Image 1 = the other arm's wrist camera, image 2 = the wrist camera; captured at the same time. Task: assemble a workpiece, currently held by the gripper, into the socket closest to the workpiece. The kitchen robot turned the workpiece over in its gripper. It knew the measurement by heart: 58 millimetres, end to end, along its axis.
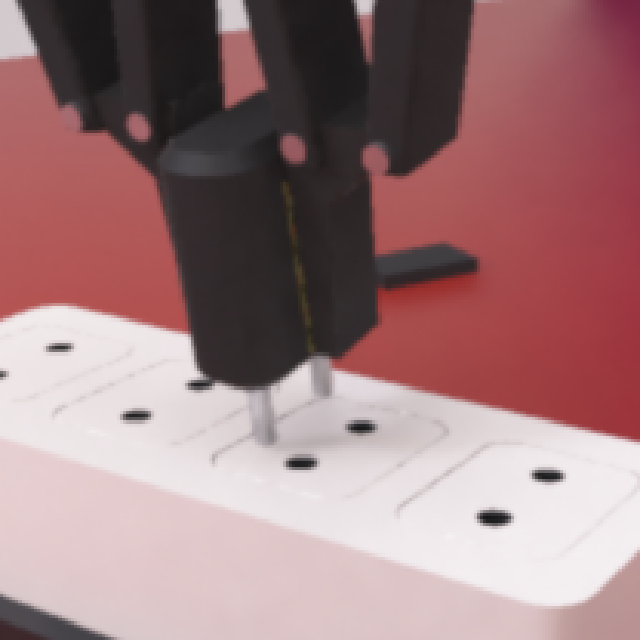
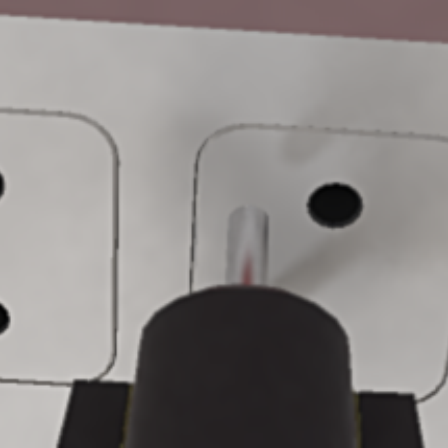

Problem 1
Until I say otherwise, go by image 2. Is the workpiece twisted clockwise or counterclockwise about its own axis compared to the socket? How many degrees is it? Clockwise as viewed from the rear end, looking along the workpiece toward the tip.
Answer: 2° counterclockwise
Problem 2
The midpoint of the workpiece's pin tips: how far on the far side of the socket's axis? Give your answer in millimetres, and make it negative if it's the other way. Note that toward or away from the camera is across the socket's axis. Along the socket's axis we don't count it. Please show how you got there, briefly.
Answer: Image 2: tip at (246, 277), socket at (327, 274)
Image 1: tip at (296, 416), socket at (332, 444)
Let g be the gap along the axis, d the offset away from image 2's camera, and s the offset to the right in image 2
s ≈ -9.1 mm
In image 2 it looks 0.0 mm out along the axis: 0.65 g + 0.76 d + 0.04 s = 0.0
In image 1 it looks 5.4 mm out along the axis: 0.91 g - 0.35 d - 0.21 s = 5.4
Solving: g = 3.0 mm, d = -2.1 mm
=> -2.1
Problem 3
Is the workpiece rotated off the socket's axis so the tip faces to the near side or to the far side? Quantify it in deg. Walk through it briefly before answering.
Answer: If it were straight, the workpiece would be seen about 41° from end-on
It's seen about 50° from end-on
Its rear end leans 50 - 41 = 9° to the far side, so its tip points to the near side
=> 9° to the near side
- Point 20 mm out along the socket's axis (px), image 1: (329, 341)
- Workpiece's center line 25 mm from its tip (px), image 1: (279, 295)
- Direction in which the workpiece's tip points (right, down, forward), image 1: [0.09, 0.84, 0.54]
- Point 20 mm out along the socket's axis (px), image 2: (335, 412)
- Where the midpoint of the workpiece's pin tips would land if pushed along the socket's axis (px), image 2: (247, 259)
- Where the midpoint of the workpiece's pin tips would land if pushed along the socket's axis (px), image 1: (296, 431)
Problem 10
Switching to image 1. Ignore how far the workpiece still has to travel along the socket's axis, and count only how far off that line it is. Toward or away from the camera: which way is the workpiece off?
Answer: Away from the camera
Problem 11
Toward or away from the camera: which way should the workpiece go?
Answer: Toward the camera
